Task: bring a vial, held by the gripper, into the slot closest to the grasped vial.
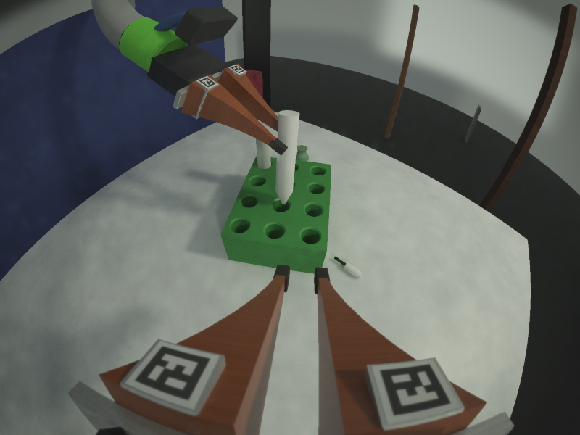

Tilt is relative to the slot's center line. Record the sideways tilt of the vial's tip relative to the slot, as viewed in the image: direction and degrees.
Left, 2°
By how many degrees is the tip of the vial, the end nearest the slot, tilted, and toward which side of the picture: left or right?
2° to the left
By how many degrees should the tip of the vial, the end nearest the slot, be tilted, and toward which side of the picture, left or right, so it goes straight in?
2° to the right
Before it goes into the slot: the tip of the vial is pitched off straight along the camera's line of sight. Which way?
Toward the lens
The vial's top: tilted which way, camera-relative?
Away from the camera.
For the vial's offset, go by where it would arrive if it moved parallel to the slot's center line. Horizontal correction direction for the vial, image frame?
left
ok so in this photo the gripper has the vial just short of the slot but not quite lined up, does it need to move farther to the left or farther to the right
farther to the left
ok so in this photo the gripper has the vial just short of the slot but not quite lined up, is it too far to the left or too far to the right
too far to the right
